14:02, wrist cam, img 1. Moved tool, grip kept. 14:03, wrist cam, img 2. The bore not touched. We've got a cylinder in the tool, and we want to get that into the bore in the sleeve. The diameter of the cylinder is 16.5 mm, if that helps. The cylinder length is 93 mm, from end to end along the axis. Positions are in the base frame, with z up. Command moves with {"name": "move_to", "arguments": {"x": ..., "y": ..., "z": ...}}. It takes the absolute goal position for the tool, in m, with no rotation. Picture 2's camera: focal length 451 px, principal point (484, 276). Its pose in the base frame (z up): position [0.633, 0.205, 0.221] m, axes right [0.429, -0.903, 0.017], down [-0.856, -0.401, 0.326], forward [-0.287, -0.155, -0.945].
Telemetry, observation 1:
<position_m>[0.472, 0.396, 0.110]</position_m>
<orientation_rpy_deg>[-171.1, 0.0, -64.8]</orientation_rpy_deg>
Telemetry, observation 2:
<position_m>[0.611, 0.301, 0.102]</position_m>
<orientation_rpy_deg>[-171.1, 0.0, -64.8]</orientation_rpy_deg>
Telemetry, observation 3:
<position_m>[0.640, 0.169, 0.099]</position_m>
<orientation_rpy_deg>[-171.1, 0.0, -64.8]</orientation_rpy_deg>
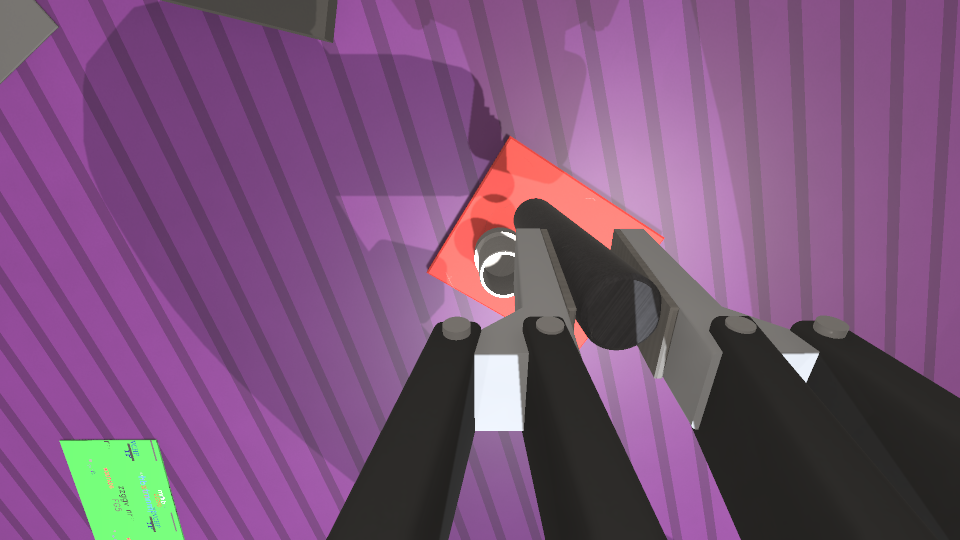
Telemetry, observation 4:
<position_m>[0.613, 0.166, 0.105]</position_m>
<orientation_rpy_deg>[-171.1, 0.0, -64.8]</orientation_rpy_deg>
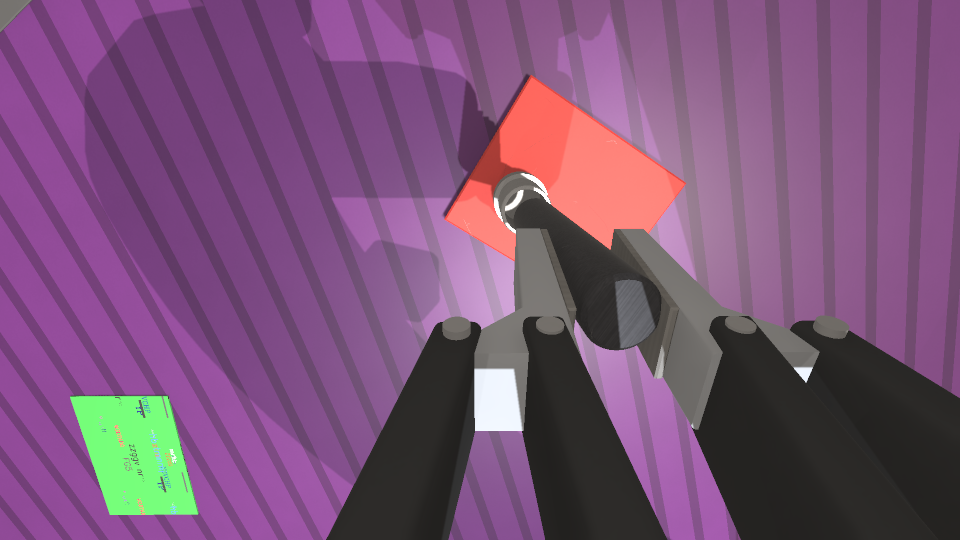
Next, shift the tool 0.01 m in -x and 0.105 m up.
{"name": "move_to", "arguments": {"x": 0.603, "y": 0.166, "z": 0.210}}

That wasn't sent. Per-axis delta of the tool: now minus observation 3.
[-0.027, -0.003, 0.006]

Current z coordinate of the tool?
0.105

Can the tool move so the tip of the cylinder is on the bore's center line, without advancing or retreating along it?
{"name": "move_to", "arguments": {"x": 0.613, "y": 0.168, "z": 0.105}}
